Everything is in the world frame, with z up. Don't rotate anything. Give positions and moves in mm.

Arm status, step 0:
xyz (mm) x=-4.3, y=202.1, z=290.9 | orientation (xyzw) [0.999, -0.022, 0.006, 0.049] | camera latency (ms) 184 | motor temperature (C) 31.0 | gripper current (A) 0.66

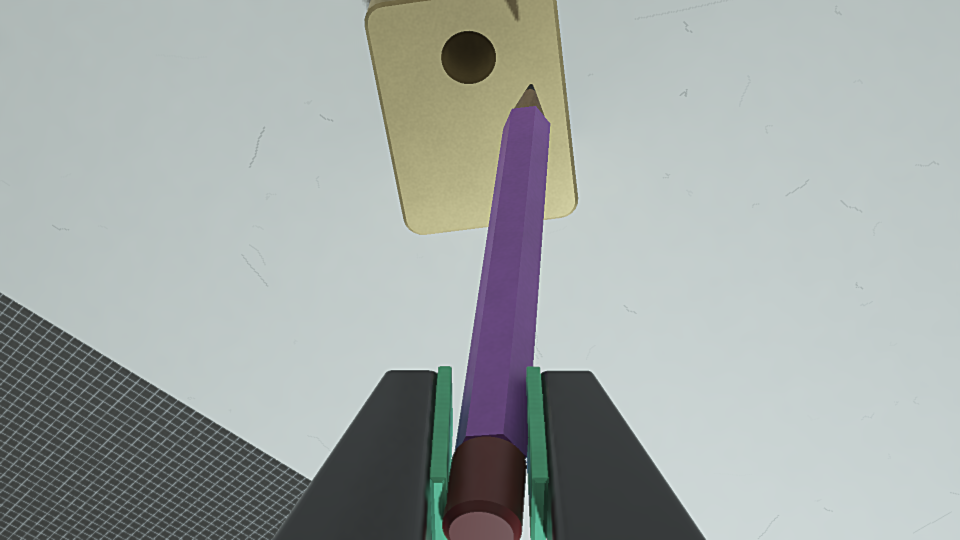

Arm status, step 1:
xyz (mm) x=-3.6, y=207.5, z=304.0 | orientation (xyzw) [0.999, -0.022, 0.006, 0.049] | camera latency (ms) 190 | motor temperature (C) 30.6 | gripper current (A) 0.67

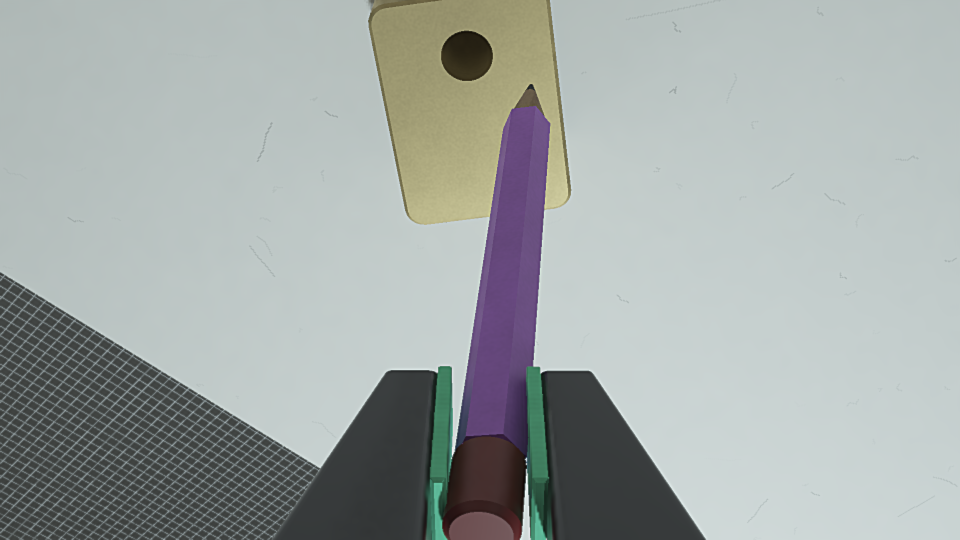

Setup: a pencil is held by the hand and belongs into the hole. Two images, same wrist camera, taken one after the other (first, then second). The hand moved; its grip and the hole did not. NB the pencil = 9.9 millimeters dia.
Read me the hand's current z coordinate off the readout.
304.0 mm

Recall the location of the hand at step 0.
x=-4.3, y=202.1, z=290.9
